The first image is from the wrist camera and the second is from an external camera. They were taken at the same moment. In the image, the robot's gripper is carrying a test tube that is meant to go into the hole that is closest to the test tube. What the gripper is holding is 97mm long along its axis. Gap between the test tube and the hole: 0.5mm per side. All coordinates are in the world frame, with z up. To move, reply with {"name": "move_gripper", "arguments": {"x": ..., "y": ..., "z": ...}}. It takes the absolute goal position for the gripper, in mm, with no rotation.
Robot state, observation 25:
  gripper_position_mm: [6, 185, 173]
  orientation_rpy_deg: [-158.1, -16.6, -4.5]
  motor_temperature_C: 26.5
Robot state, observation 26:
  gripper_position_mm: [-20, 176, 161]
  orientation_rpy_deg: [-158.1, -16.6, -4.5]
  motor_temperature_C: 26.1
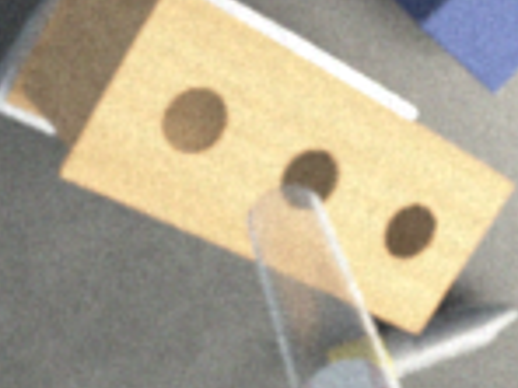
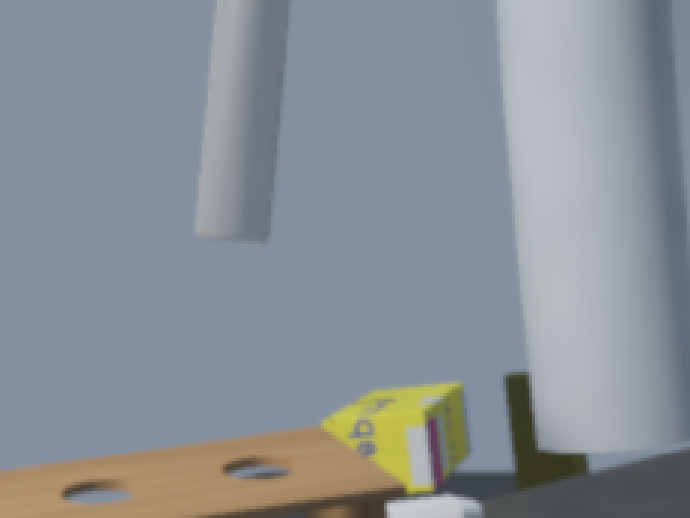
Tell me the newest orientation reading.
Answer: [-158.1, -16.6, -4.5]
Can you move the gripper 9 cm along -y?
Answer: {"name": "move_gripper", "arguments": {"x": -20, "y": 86, "z": 161}}
